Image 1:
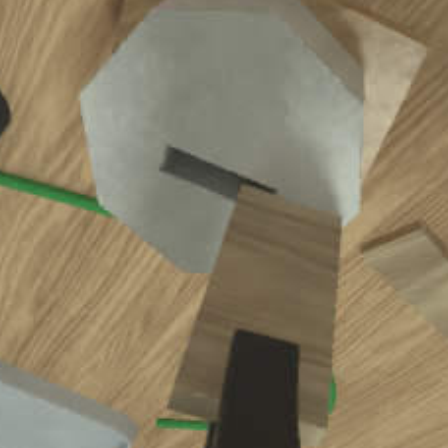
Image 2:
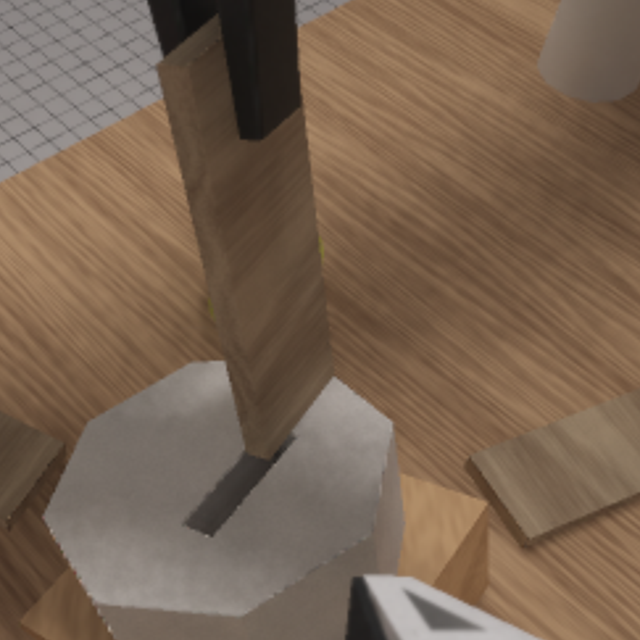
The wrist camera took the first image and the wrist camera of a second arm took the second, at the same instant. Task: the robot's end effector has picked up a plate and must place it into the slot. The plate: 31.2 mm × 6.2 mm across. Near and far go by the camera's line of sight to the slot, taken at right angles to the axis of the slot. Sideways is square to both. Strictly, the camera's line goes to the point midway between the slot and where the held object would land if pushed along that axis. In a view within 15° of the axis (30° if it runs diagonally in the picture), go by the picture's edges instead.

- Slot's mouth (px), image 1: (218, 181)
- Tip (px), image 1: (289, 209)
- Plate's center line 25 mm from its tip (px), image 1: (281, 252)
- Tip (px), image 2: (291, 413)
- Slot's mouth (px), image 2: (240, 478)
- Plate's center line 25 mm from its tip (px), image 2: (277, 329)
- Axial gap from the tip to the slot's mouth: 0.6 mm
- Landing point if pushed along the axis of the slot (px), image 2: (292, 415)
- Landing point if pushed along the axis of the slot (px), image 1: (290, 208)

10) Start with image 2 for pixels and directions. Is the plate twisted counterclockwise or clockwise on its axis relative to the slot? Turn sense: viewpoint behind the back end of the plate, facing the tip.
Counterclockwise

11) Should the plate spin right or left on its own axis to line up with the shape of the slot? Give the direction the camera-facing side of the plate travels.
Left

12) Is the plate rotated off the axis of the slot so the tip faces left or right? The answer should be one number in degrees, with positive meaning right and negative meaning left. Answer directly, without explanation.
-2

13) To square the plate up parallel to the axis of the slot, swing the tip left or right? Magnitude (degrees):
2° right

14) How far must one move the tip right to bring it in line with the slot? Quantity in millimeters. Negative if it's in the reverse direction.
-15.3

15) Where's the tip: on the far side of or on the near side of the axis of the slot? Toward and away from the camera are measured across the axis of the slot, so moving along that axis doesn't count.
Far side

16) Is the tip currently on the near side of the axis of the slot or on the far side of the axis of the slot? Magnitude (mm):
16.0 mm to the far side
